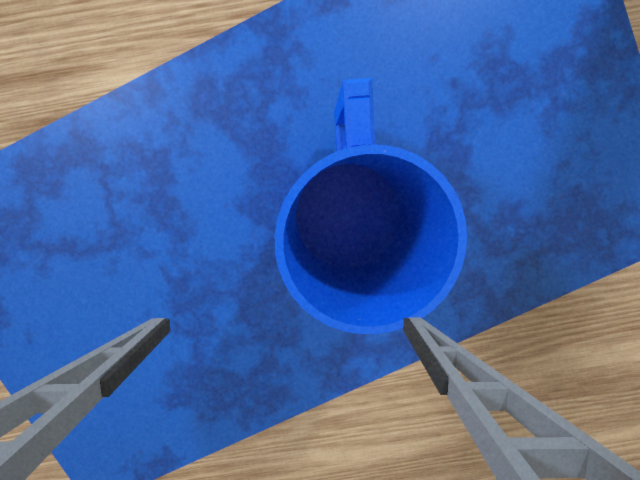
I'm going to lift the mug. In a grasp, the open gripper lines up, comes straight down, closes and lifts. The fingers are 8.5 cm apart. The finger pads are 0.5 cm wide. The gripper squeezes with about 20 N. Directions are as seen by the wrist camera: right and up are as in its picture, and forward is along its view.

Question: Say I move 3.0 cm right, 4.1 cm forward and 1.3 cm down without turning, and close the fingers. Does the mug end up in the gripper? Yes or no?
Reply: No

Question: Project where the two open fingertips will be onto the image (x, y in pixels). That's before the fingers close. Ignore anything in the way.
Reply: (269, 331) and (446, 331)

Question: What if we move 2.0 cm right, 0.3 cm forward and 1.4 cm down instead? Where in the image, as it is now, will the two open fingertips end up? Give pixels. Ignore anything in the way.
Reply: (228, 361) and (455, 360)

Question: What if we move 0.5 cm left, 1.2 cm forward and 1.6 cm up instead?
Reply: (171, 277) and (384, 276)
